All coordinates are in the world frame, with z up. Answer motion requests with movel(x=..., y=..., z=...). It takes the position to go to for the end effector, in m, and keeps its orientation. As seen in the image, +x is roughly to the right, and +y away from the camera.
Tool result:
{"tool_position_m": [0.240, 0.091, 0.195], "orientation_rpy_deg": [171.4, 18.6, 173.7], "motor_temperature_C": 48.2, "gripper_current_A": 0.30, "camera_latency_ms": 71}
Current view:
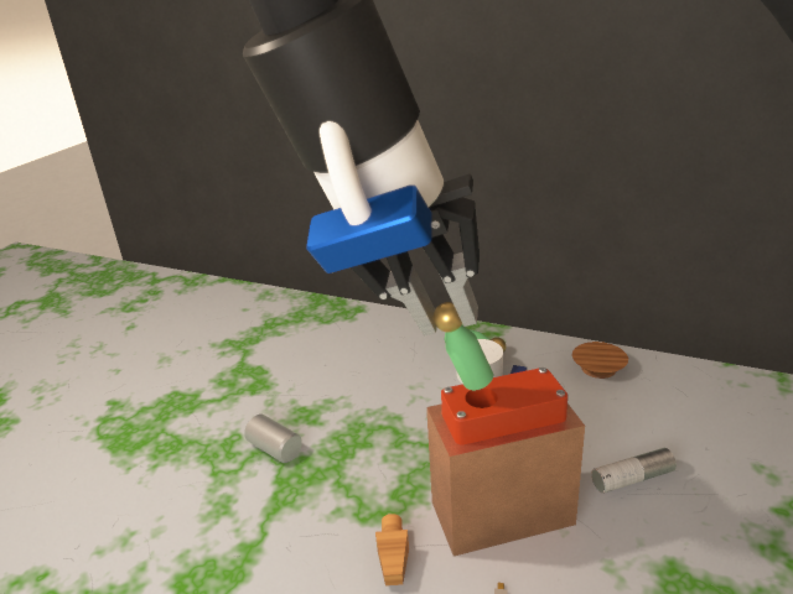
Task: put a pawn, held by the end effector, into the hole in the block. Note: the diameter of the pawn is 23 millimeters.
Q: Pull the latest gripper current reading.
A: 0.30 A
